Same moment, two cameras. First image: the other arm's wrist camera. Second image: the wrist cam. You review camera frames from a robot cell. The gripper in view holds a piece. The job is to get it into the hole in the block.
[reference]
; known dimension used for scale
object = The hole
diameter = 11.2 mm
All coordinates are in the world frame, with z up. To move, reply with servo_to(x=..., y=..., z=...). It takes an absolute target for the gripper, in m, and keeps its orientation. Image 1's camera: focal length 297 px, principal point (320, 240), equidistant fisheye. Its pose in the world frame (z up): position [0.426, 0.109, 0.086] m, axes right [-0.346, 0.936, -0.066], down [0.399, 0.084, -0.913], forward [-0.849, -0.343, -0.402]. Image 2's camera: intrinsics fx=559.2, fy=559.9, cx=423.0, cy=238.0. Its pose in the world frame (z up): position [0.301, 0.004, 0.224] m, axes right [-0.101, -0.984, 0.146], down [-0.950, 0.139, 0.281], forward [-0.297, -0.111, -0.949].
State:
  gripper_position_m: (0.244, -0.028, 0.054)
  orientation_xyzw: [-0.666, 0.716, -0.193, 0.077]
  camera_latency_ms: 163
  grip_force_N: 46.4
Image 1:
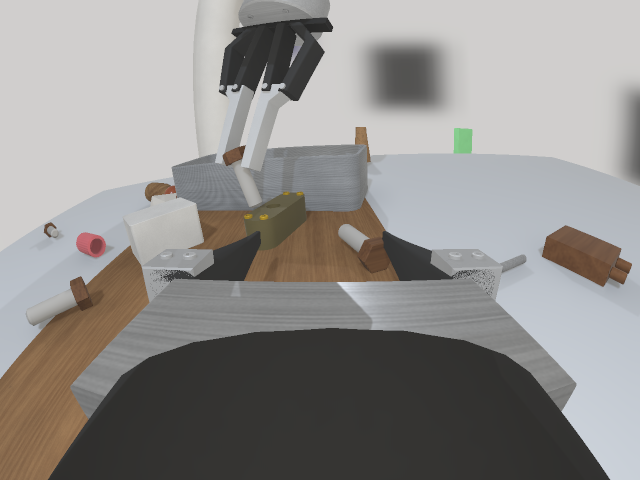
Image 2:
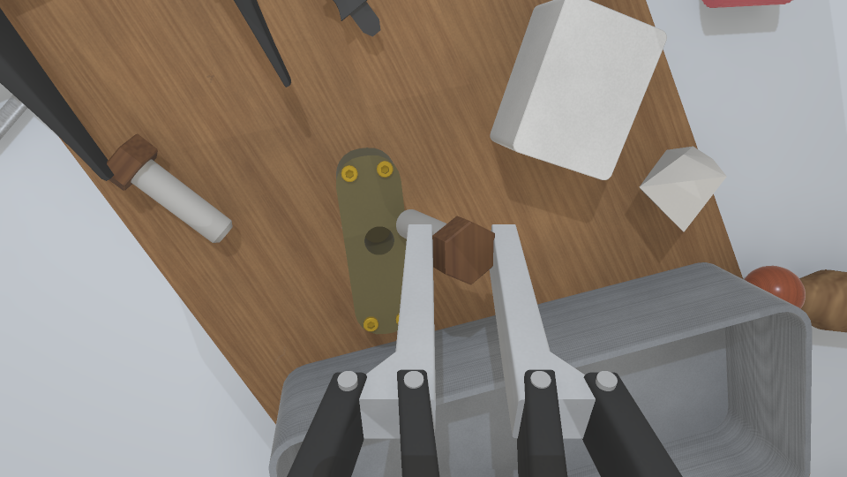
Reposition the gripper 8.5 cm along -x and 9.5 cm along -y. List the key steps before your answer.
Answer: Now at (0.244, -0.028, 0.054)
Move by (-0.085, -0.095, 0.000)
x: 0.244 - 0.085 = 0.159
y: -0.028 - 0.095 = -0.123
z: 0.054 + 0.000 = 0.054
Final answer: servo_to(x=0.159, y=-0.123, z=0.054)
